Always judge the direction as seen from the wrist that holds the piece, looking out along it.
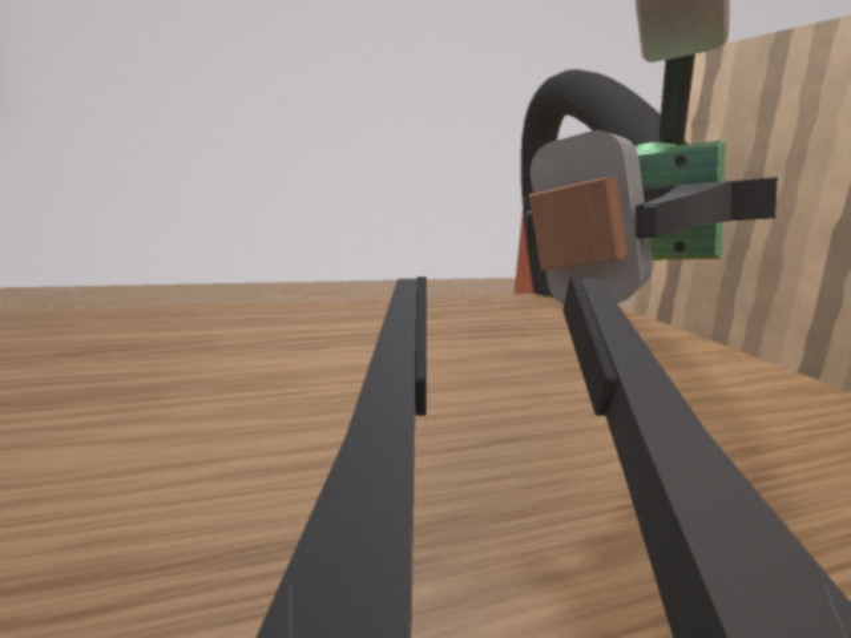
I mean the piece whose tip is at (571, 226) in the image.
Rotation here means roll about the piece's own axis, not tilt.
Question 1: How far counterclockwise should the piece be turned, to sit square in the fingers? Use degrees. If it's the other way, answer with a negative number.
7

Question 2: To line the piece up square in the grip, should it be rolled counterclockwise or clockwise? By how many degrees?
7° counterclockwise
